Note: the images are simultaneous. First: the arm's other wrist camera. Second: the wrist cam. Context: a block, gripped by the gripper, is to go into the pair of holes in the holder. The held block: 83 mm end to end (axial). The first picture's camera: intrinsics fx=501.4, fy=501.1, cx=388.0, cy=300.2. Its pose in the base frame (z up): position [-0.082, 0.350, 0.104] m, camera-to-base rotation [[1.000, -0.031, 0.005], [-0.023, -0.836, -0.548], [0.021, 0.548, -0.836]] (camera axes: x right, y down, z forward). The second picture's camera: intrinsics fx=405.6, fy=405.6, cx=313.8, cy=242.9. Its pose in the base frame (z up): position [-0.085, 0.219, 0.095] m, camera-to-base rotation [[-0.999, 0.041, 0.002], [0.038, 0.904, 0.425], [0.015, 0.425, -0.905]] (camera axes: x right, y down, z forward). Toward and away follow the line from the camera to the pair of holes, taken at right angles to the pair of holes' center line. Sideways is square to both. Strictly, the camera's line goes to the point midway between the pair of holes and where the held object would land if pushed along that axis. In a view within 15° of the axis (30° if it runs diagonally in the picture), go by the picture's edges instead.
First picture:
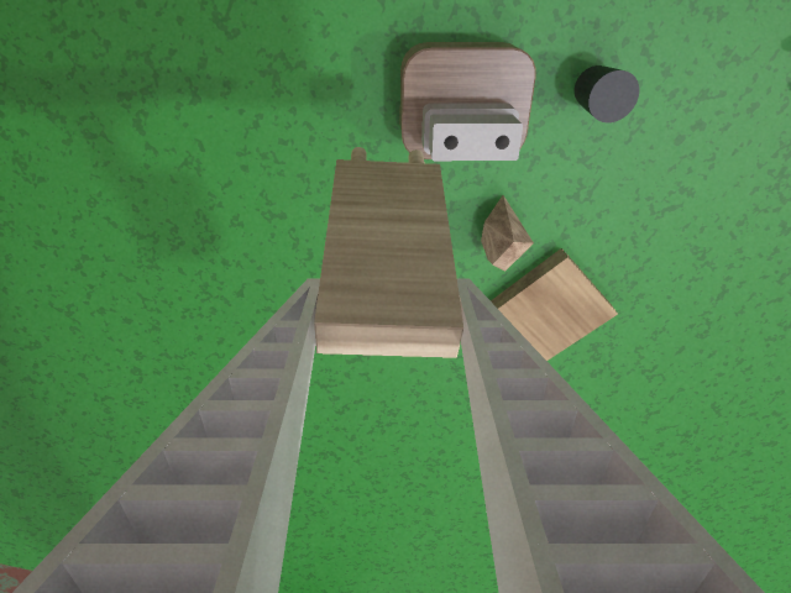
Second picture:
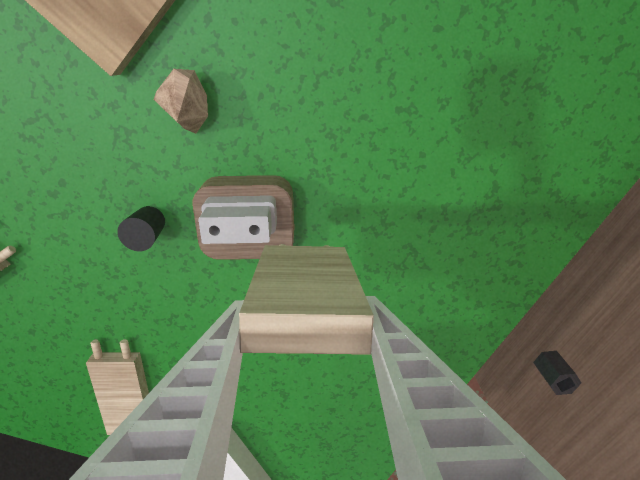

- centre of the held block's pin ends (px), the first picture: (387, 154)
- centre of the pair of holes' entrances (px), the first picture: (476, 142)
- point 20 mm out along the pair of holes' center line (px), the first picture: (486, 159)
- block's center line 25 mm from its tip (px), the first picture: (387, 195)
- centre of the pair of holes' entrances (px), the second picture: (234, 230)
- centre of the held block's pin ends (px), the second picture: (304, 249)
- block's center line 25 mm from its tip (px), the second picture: (304, 266)
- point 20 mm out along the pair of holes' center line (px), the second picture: (227, 248)
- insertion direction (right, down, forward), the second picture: [-0.02, -0.42, 0.91]
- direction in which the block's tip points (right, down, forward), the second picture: [-0.03, -0.23, 0.97]
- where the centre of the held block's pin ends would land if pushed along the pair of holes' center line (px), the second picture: (304, 232)
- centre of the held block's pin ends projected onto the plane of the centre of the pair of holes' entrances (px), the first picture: (386, 138)
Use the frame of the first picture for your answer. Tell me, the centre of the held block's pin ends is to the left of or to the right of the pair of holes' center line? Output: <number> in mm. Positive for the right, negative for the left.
-31.1
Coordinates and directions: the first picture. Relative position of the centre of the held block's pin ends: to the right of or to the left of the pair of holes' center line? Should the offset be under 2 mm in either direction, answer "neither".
left
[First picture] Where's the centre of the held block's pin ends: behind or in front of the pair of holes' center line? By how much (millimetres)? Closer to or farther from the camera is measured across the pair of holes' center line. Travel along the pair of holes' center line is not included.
13.8 mm in front
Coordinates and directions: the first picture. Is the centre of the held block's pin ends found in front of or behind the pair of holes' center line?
in front
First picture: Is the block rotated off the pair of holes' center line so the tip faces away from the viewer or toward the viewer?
toward
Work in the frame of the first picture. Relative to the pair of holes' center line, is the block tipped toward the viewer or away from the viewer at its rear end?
away
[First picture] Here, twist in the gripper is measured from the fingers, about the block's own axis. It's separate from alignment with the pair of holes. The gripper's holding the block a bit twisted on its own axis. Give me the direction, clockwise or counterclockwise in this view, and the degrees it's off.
Clockwise, 3°
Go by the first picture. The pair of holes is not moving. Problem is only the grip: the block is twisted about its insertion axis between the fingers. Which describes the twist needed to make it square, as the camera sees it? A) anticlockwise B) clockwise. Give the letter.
A
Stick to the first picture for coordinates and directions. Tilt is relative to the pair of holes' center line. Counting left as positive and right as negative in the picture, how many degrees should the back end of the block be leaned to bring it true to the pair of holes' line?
-5°
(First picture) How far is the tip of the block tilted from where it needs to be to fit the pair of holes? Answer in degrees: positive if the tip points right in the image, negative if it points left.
+5°
